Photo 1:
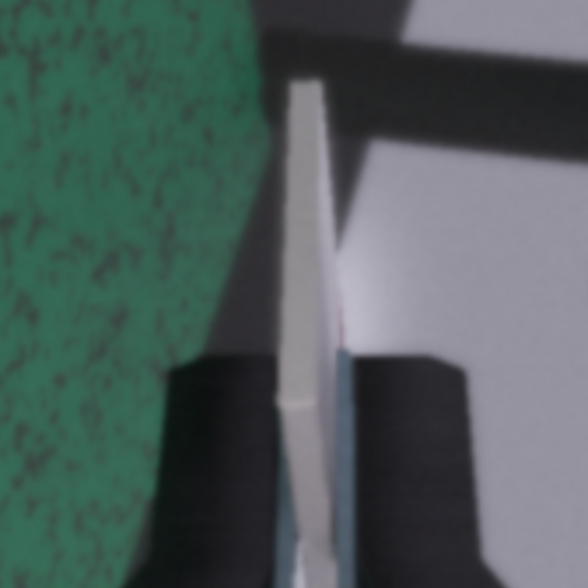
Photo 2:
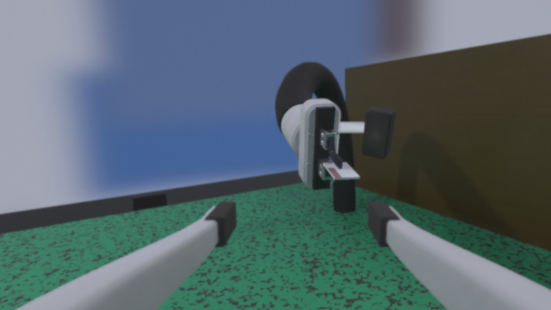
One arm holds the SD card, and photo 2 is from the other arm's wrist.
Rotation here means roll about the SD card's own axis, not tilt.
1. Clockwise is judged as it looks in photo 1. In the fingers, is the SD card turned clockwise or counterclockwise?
Counterclockwise

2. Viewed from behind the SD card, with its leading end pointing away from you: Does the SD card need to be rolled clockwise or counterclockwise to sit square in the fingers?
Clockwise

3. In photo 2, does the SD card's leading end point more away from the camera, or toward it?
Toward
